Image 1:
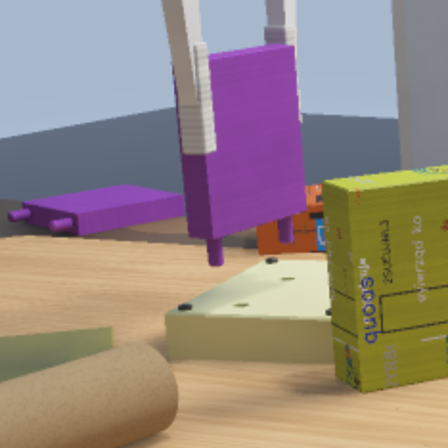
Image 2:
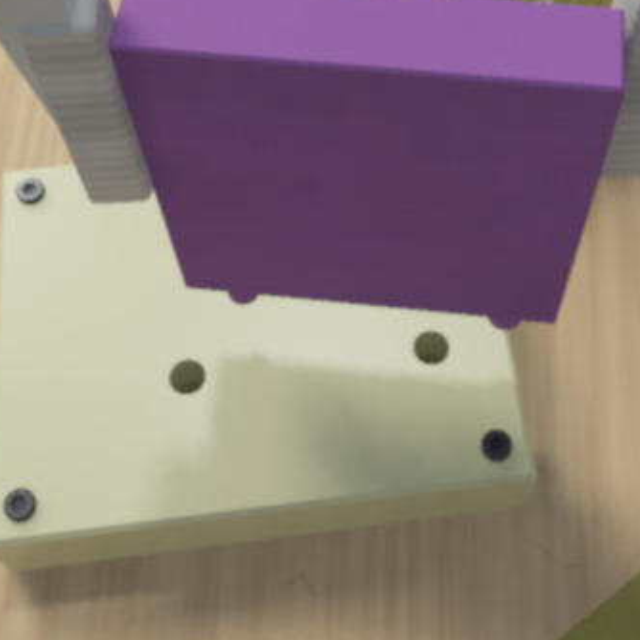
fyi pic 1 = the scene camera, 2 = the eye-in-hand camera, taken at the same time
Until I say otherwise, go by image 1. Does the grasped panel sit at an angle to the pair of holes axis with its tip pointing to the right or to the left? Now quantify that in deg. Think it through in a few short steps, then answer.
Tip at (252, 253)
50 mm back along its center line: (240, 112)
If it were straight, that would be at (240, 112)
The difference has a component of 0.0 px to the right
At about 2.93 px/mm, that's 0.0 / 2.93 = 0.0 mm
Its top leans asin(0.0 / 50) = 0° that way
=> 0°
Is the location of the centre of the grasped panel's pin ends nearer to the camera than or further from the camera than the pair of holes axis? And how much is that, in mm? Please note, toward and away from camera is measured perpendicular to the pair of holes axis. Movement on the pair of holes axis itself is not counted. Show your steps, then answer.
Image 1: tip at (252, 253), pair of holes at (264, 291)
Image 2: tip at (373, 303), pair of holes at (310, 362)
Let g be the gap along the axis, d the offset away from image 1's camera, and s the offset to the right in image 1
s ≈ -3.0 mm
In image 1 it looks 13.7 mm out along the axis: 0.97 g + 0.23 d = 13.7
In image 2 it looks 10.8 mm across the axis (right is positive): -0.92 d - 0.39 s = 10.8
Solving: g = 16.6 mm, d = -10.5 mm
=> Nearer, 10.5 mm
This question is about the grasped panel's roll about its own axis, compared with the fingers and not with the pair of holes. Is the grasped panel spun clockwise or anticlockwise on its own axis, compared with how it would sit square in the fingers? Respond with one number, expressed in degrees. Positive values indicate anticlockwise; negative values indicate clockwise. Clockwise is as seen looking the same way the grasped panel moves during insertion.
-9
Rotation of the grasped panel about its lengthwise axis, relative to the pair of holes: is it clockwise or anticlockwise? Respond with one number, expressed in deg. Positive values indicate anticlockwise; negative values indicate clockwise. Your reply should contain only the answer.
-13
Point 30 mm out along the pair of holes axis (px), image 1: (257, 210)
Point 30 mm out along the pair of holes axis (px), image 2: (299, 284)
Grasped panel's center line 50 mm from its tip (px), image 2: (370, 131)
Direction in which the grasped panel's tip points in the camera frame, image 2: [0.01, 0.54, 0.84]
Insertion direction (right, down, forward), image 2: [0.01, 0.54, 0.84]
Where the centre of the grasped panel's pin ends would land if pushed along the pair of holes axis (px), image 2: (374, 344)
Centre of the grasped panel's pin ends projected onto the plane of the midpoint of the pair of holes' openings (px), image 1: (256, 299)
